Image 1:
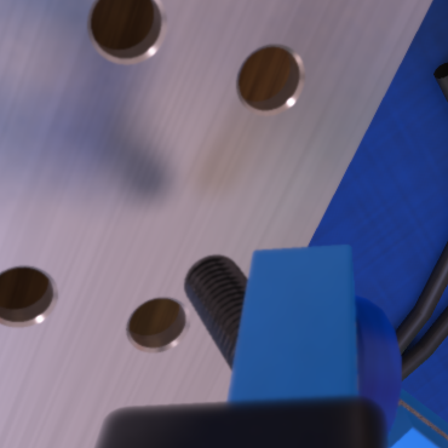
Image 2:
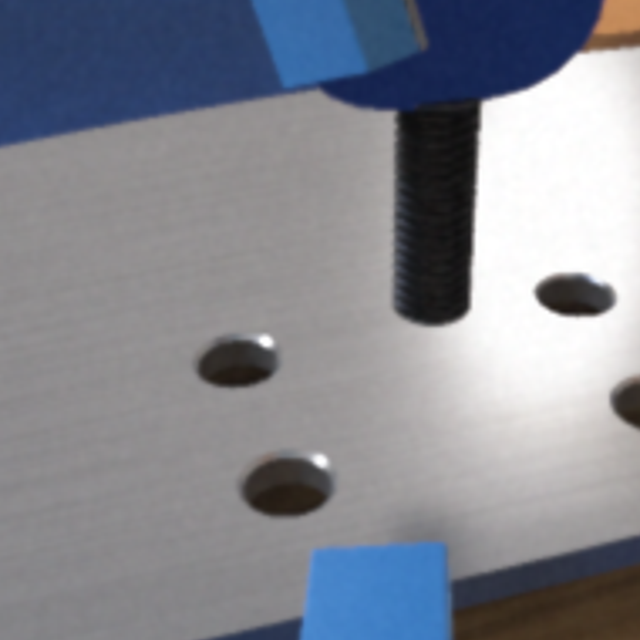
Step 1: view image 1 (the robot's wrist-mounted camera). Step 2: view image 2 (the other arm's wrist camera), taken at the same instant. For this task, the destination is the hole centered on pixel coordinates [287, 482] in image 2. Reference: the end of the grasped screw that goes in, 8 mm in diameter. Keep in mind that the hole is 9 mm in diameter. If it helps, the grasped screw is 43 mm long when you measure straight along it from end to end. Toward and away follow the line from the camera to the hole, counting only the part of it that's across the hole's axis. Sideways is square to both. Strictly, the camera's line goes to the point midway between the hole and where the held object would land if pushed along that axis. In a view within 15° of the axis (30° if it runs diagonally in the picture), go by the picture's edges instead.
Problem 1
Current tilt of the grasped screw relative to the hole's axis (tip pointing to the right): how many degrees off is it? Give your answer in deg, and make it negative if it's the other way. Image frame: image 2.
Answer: -1.3
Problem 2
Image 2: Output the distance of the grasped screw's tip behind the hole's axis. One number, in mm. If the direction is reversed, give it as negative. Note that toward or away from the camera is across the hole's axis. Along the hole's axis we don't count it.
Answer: +8
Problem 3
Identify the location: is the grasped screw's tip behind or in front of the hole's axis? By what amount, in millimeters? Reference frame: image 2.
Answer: behind, 8 mm
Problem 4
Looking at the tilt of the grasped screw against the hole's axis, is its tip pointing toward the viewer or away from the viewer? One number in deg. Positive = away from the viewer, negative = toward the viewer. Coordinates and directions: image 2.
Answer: -2.3
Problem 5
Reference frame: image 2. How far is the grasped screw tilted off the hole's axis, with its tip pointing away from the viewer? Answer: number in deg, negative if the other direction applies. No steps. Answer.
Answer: -2.3
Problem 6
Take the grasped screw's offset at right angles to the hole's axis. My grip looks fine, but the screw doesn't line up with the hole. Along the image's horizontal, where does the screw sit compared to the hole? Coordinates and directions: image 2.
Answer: To the right of it.
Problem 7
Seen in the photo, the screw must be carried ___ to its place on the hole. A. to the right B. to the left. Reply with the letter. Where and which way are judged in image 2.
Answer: B
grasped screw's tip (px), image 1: (211, 280)
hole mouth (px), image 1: (158, 325)
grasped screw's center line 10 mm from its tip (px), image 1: (236, 317)
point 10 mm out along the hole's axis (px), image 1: (177, 362)
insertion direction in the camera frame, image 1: [-0.39, -0.54, 0.74]
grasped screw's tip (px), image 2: (431, 306)
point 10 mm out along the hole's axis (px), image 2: (281, 404)
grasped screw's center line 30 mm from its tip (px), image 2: (441, 15)
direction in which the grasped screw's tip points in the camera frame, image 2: [-0.01, 0.74, 0.67]
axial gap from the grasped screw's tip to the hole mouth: 15 mm
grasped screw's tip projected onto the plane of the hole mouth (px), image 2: (430, 426)
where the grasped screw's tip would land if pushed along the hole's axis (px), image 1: (178, 227)
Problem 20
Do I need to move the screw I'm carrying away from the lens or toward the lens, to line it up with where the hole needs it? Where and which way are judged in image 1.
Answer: I need to move it away from the lens.
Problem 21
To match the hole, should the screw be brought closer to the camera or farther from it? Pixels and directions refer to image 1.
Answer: Farther
